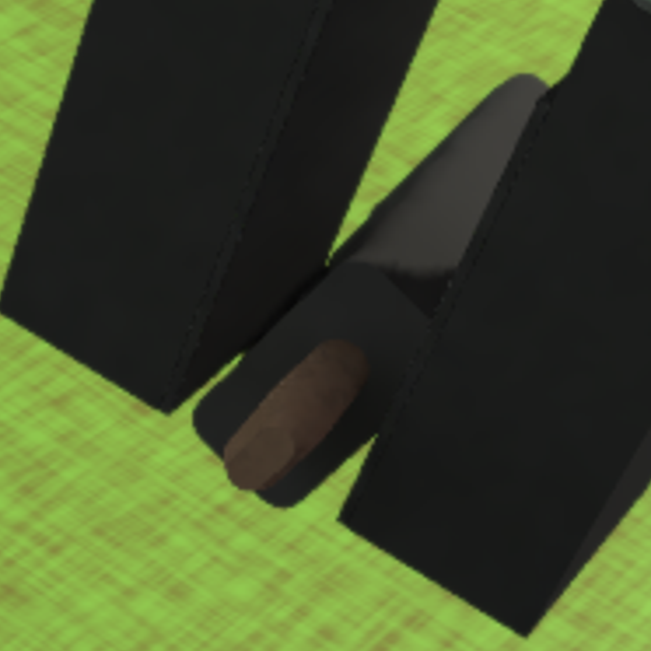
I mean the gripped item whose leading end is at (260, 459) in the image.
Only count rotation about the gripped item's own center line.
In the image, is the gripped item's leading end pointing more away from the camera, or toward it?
toward

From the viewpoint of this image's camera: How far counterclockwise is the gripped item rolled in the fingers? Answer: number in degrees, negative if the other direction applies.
-19
